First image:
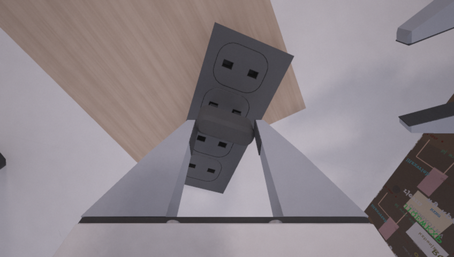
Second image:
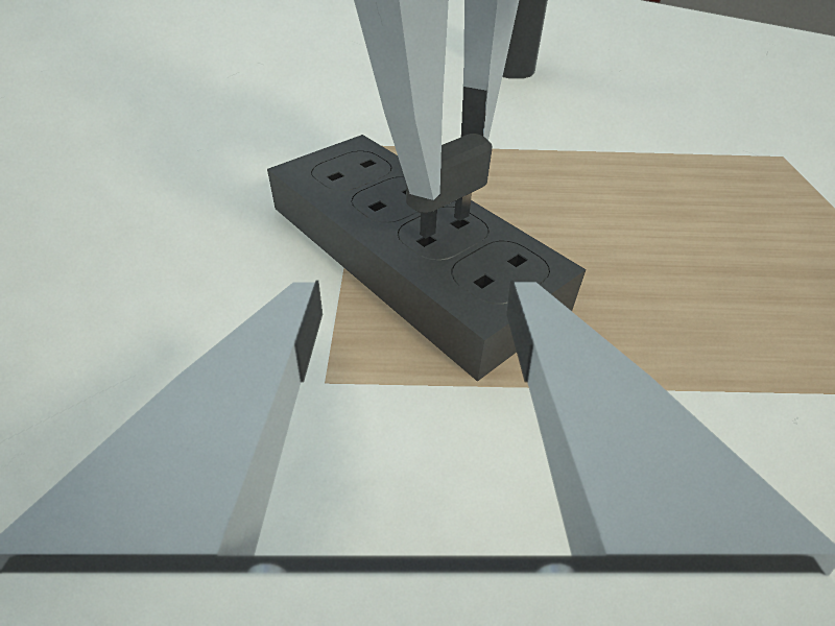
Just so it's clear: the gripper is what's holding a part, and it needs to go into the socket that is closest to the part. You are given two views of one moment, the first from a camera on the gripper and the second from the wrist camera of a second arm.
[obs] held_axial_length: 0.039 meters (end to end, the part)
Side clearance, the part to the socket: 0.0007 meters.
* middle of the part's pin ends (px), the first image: (225, 110)
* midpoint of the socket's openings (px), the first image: (224, 109)
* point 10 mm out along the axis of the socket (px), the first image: (224, 114)
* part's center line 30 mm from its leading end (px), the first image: (225, 126)
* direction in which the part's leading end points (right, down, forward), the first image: [-0.02, -0.50, 0.87]
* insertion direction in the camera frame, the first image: [-0.02, -0.50, 0.87]
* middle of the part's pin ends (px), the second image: (444, 225)
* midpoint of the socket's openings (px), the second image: (443, 231)
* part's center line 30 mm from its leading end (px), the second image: (449, 168)
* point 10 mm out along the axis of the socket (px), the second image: (444, 214)
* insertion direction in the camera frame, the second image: [-0.03, 0.70, 0.71]
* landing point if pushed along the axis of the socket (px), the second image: (444, 232)
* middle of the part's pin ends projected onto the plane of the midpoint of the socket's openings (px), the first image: (225, 108)

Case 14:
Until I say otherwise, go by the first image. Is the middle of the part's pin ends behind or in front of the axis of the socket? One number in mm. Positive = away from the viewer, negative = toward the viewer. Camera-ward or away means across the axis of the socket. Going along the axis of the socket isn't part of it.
-0.6

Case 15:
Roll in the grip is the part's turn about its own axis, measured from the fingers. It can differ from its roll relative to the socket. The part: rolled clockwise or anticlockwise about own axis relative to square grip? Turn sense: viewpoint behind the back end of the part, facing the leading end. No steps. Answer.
clockwise
